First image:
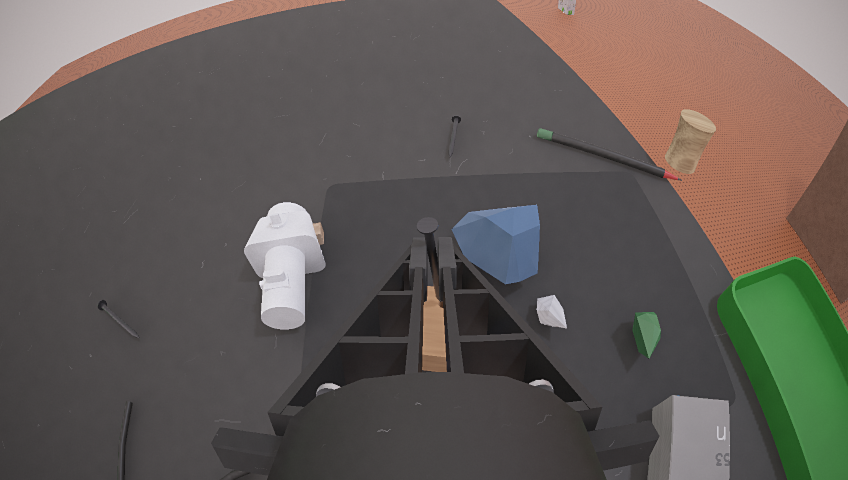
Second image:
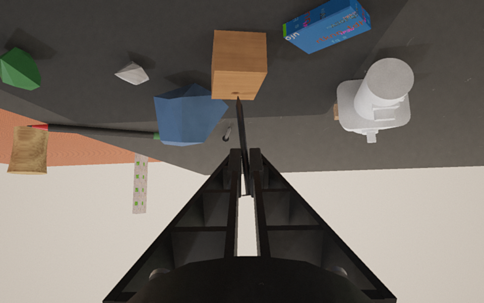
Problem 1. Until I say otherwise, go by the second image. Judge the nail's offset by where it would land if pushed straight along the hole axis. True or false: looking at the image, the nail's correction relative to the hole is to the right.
False
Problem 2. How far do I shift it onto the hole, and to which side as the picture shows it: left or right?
1.4 mm to the left
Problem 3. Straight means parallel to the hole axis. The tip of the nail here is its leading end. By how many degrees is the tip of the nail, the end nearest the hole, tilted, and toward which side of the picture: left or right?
5° to the left
